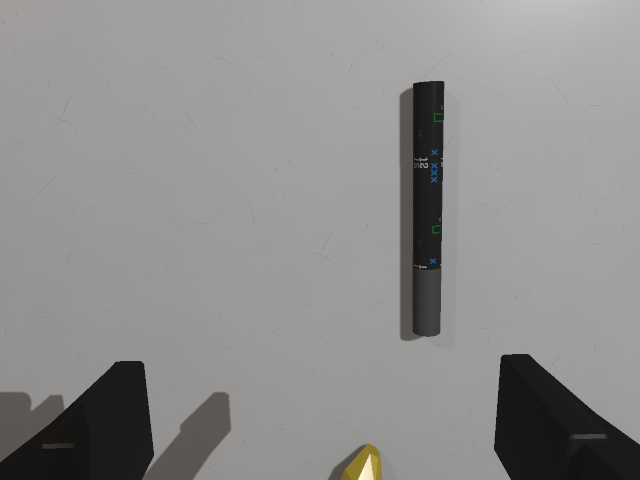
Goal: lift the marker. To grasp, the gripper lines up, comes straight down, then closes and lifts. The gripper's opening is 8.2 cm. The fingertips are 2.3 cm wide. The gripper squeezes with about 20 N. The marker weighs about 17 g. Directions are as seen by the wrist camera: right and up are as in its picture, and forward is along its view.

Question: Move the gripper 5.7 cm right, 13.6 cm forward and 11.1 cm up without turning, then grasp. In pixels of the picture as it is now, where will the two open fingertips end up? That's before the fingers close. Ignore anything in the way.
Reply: (350, 106) and (505, 103)

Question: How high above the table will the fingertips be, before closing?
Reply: 0.8 cm

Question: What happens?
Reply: It's held firmly, and lifts cleanly.
